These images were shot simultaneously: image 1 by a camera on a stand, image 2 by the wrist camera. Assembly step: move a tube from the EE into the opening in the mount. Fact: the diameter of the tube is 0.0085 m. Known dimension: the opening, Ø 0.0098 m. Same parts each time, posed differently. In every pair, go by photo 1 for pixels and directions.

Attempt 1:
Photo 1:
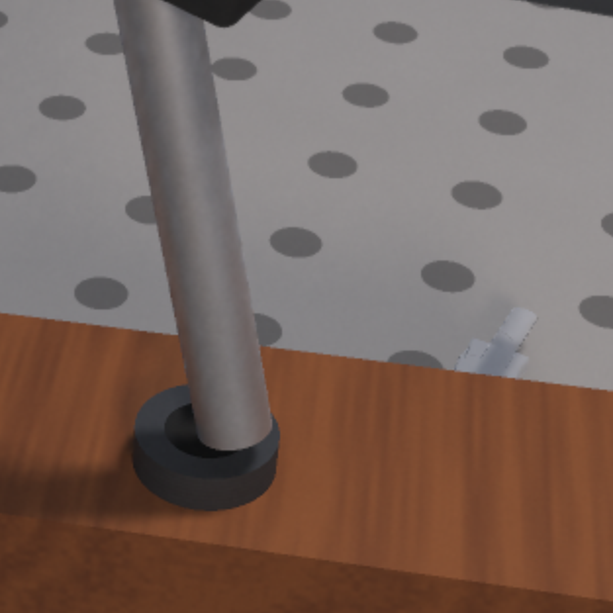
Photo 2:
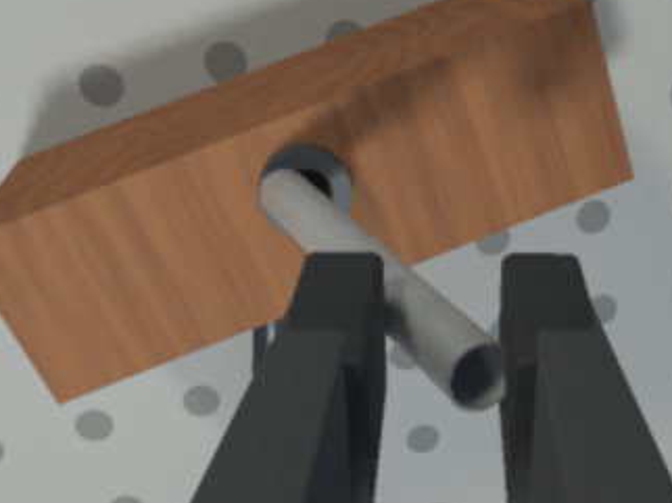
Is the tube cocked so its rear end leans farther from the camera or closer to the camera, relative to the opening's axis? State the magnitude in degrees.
Farther, 4.6°
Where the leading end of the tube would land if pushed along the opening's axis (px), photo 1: (232, 449)
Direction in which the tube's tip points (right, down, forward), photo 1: [0.20, 0.85, 0.48]

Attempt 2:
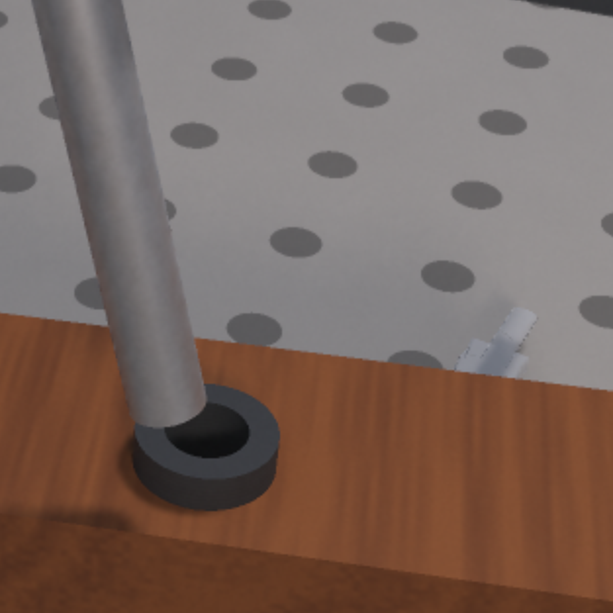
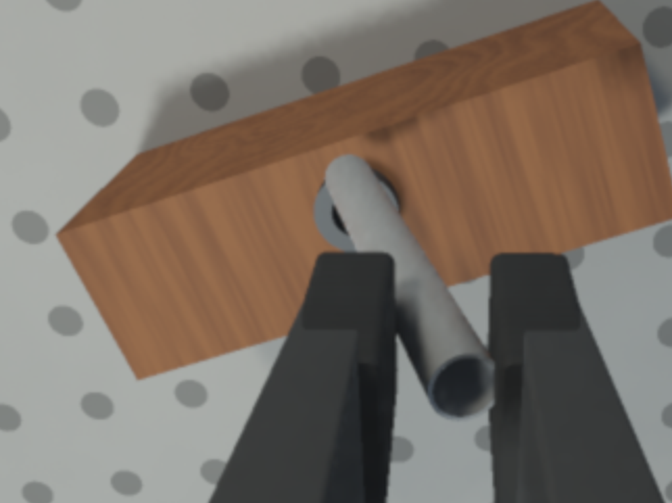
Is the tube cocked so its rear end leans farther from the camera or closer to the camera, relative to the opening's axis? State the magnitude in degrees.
Farther, 5.4°
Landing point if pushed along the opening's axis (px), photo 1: (161, 487)
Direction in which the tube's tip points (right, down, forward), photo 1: [0.22, 0.86, 0.47]

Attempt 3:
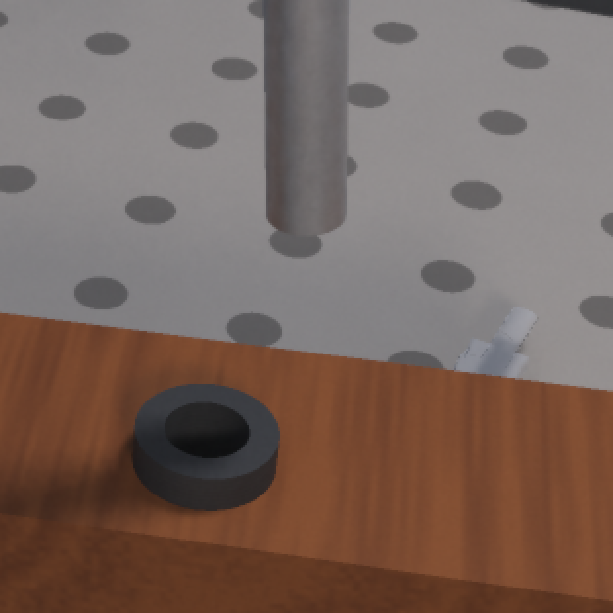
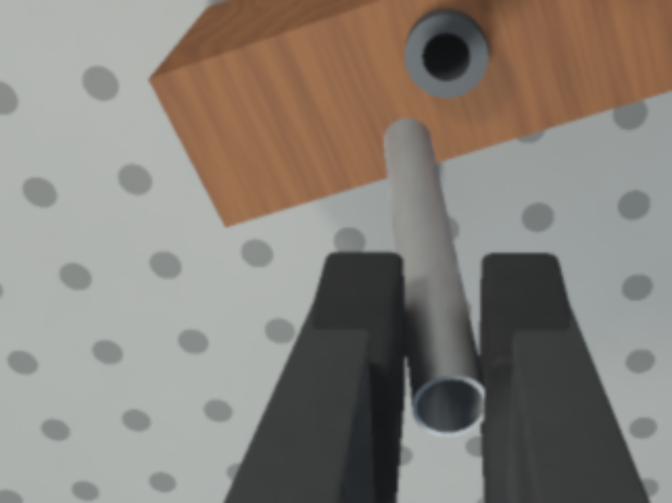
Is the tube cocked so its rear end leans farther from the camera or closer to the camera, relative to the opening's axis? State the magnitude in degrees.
Farther, 1.7°
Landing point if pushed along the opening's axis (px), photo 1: (282, 419)
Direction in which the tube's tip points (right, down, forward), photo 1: [0.08, 0.83, 0.55]

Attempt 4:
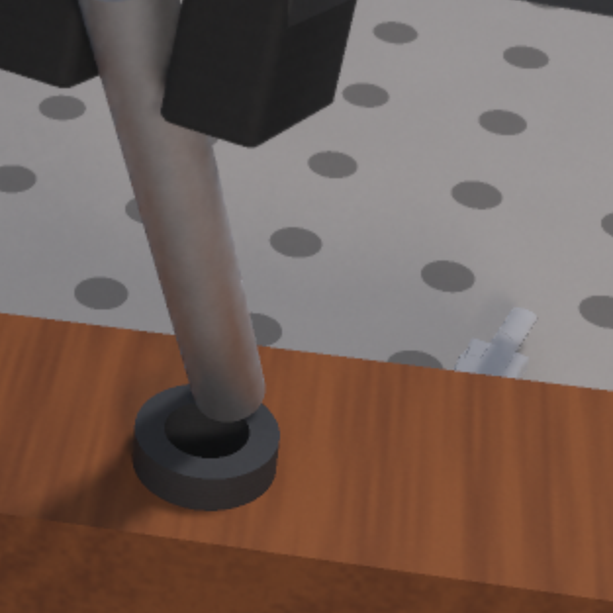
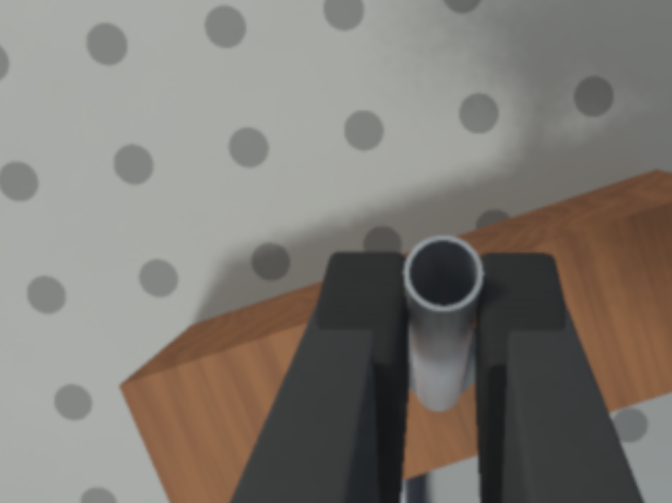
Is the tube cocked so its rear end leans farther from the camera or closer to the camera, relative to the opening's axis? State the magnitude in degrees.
Closer, 23.7°
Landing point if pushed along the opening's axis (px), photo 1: (227, 402)
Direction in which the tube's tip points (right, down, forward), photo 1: [0.21, 0.52, 0.83]

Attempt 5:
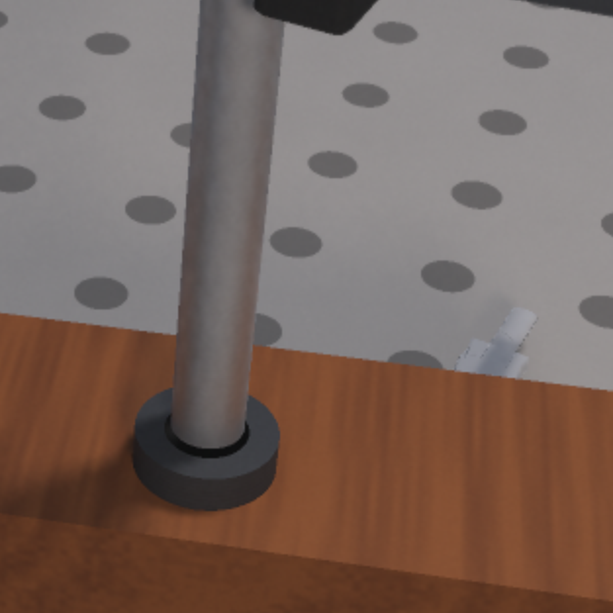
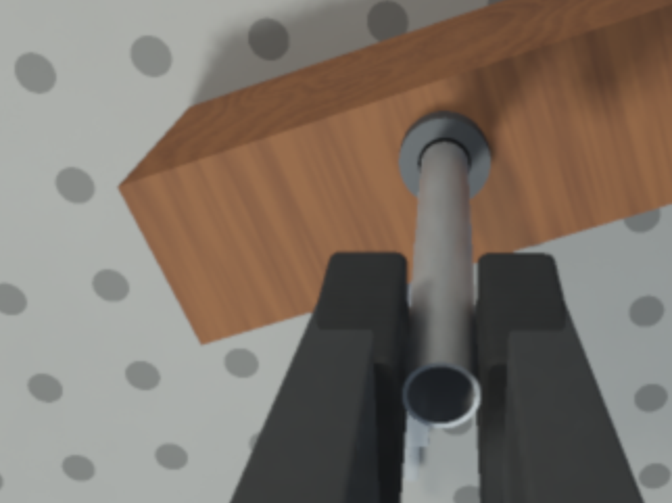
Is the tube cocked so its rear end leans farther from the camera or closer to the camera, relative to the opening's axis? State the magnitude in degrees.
0.0°
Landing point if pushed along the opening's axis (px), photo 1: (206, 429)
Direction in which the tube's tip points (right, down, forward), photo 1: [-0.01, 0.81, 0.58]

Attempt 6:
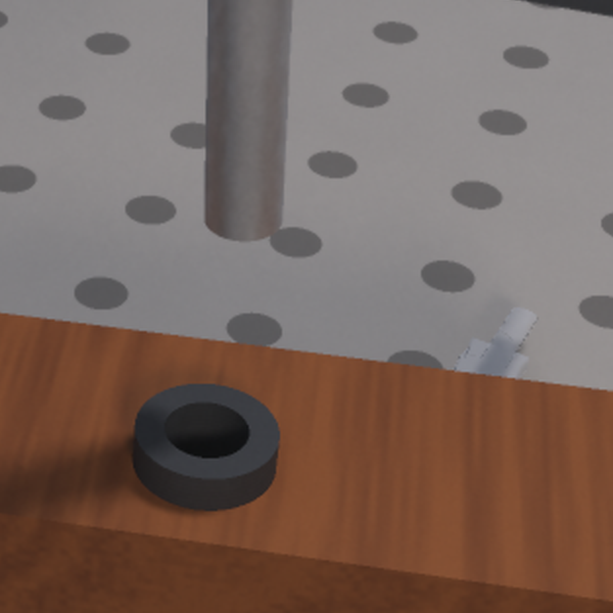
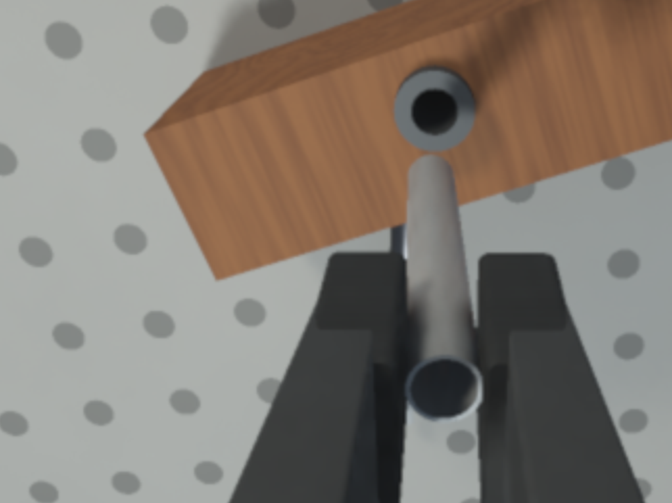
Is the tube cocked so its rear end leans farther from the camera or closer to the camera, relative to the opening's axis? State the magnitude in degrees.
Closer, 1.4°
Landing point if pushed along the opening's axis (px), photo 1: (226, 408)
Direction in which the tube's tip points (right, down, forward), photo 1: [0.04, 0.80, 0.60]
